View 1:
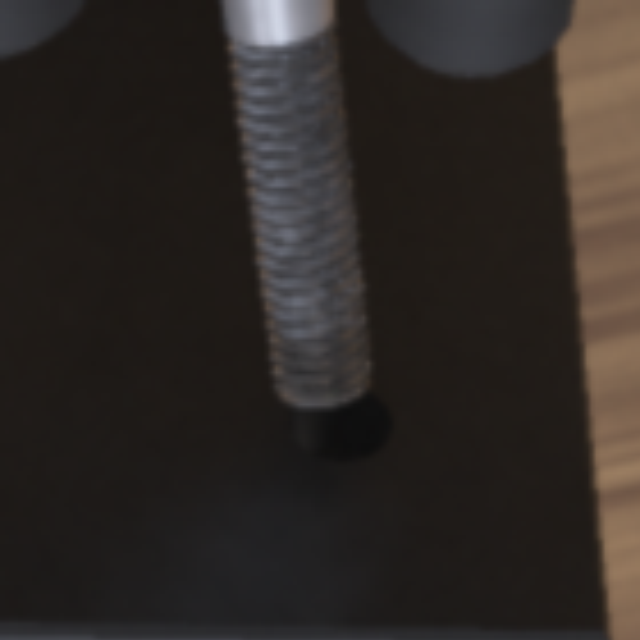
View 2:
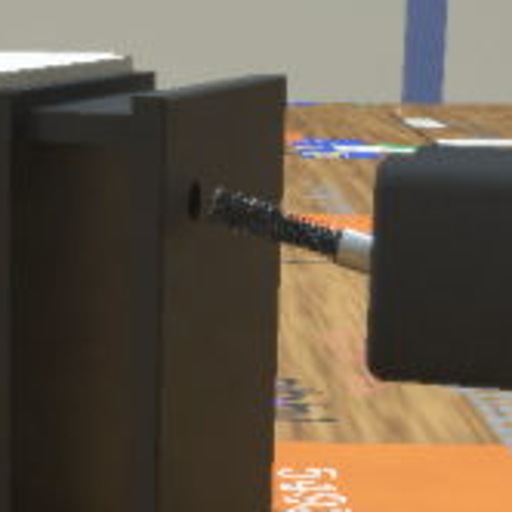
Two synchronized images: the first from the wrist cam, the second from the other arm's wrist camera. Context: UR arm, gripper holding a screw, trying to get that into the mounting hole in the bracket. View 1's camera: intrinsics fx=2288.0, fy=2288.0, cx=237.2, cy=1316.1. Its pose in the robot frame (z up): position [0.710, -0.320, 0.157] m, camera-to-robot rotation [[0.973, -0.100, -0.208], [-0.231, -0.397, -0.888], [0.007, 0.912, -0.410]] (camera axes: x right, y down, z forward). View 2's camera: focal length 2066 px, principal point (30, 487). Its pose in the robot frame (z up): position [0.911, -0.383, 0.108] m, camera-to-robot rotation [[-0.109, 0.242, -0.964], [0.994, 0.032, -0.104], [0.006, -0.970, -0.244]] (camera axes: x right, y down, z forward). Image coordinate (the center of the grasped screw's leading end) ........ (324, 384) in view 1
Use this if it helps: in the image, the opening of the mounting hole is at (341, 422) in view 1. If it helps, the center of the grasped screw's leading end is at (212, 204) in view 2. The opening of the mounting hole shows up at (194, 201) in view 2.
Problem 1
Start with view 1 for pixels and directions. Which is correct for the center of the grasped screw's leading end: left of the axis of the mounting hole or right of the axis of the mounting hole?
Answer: left

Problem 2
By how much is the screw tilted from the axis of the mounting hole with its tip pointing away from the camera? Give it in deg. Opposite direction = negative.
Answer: -16

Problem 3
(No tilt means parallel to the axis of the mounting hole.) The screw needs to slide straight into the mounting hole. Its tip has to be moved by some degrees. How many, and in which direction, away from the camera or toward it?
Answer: 16 degrees, away from the camera.

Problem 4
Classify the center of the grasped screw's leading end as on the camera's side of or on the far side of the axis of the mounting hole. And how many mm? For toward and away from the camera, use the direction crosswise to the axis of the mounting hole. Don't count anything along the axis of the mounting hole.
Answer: 0.2 mm to the far side
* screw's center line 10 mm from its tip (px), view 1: (293, 127)
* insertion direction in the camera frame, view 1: [-0.03, 0.41, 0.91]
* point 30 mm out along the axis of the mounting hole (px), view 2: (491, 215)
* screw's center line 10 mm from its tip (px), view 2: (305, 234)
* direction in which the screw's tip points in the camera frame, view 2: [-0.94, -0.32, 0.11]
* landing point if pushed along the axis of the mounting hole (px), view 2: (196, 203)
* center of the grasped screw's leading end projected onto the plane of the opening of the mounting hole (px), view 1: (321, 416)

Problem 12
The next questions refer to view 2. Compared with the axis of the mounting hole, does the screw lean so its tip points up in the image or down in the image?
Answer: up

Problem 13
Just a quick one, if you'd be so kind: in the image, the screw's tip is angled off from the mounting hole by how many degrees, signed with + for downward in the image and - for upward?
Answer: -15°
